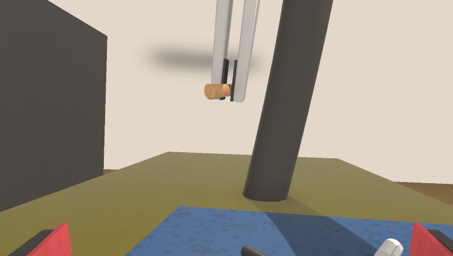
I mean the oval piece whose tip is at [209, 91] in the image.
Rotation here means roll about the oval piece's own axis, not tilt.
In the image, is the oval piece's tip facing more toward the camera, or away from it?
toward
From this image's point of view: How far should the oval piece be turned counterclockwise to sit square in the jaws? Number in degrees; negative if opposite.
-20.0
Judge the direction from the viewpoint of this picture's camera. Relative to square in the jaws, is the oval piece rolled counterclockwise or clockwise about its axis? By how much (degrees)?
counterclockwise, 20.0 degrees
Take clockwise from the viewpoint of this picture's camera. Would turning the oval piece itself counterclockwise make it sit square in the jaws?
no
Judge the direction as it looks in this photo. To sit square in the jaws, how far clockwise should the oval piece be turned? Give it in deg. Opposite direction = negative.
20.0
